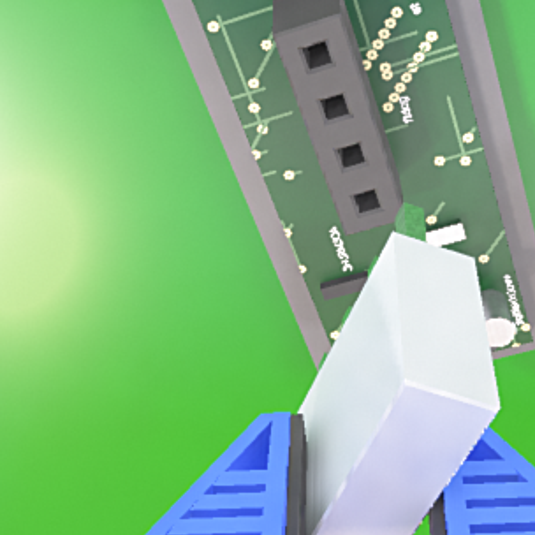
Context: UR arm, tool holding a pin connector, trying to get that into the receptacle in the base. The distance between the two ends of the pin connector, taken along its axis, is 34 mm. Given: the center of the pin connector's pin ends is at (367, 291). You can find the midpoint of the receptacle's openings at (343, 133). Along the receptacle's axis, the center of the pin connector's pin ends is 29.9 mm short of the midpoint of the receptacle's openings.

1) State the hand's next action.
Tilt the pin connector's rear end 2 deg right, pivoting on its leading end. Turn it 39 deg counterclockwise, as seen from its rear end. Move the pin connector 1.0 mm left and 5.3 mm to the near side. Then push it straight in.

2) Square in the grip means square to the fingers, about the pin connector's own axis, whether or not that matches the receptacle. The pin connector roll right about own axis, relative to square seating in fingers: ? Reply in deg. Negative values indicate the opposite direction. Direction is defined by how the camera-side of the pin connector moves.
26

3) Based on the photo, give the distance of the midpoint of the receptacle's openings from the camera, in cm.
15.1 cm

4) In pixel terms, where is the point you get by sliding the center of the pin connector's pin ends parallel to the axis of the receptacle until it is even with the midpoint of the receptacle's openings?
(353, 165)
